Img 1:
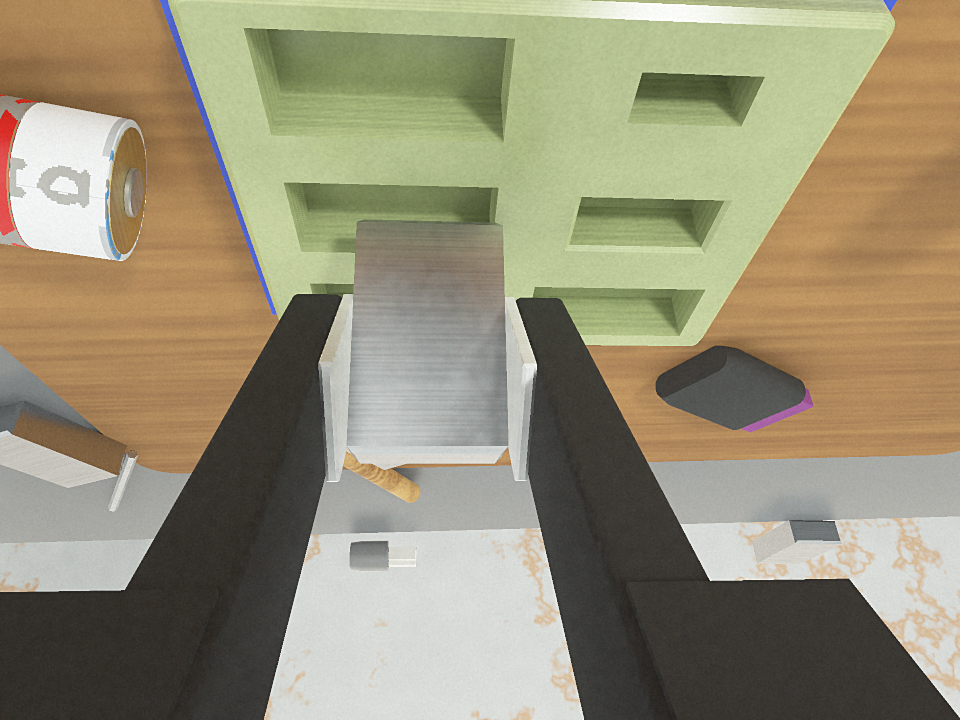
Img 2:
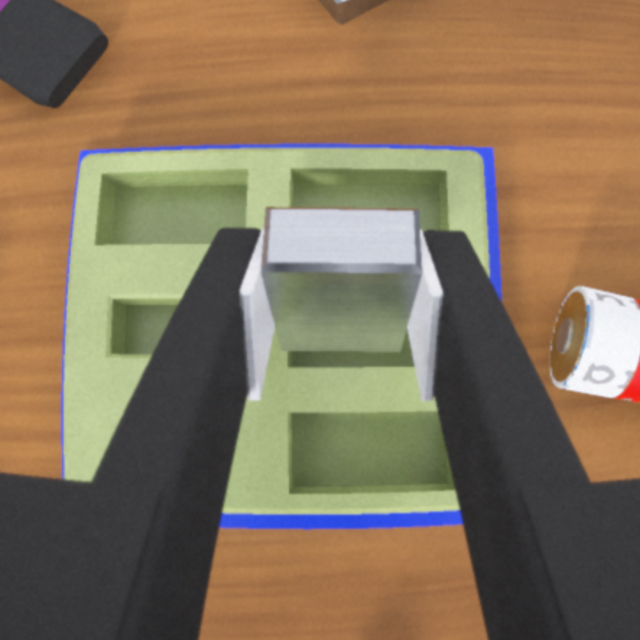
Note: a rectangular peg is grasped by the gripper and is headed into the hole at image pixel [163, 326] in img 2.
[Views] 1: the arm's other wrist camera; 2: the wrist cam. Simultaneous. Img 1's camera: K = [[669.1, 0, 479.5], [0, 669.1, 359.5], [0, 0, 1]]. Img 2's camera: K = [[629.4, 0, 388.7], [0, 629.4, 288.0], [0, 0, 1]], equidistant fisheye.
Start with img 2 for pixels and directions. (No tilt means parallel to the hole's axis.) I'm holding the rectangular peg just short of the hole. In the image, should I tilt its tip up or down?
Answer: Up

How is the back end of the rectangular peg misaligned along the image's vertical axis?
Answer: Tilted up

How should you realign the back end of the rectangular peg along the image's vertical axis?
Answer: Tilt it down

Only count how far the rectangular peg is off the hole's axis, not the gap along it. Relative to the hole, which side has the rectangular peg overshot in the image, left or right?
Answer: Right
